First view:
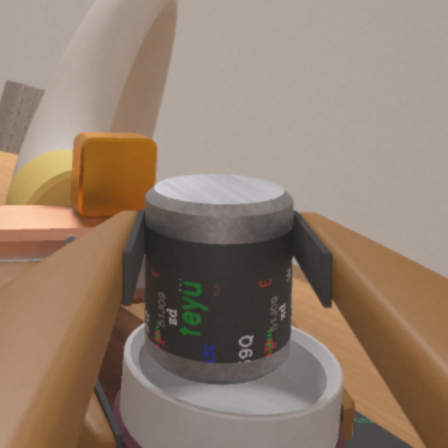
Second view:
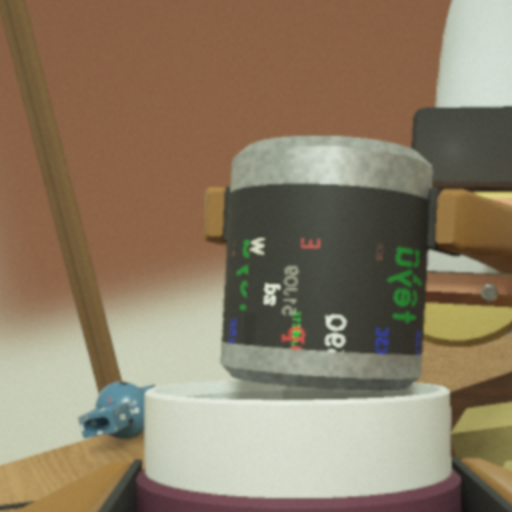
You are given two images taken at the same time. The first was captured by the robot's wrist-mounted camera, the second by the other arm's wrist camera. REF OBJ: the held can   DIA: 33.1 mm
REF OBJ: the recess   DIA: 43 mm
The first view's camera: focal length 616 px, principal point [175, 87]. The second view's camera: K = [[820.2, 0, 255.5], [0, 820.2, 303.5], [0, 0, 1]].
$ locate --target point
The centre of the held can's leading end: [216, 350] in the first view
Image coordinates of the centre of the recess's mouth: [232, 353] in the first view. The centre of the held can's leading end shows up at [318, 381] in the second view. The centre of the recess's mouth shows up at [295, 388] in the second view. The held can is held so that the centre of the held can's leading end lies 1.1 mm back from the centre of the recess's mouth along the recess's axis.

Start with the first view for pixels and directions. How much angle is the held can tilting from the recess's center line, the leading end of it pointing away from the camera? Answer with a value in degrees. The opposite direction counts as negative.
1

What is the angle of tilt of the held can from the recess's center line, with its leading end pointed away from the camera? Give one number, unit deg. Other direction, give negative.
1

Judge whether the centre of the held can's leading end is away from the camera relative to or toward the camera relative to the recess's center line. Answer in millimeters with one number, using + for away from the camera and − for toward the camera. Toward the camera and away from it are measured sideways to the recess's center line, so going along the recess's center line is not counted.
-1

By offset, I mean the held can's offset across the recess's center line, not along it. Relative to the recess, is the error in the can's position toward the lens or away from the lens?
Toward the lens
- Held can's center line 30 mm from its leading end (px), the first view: [218, 221]
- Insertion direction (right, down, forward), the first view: [-0.08, 1.00, 0.06]
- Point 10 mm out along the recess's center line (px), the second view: [295, 328]
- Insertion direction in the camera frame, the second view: [0.01, 1.00, -0.03]
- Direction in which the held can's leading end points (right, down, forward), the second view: [-0.06, 1.00, -0.02]
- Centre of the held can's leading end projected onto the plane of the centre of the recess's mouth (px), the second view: [318, 388]
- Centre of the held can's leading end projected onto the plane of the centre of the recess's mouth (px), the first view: [216, 354]
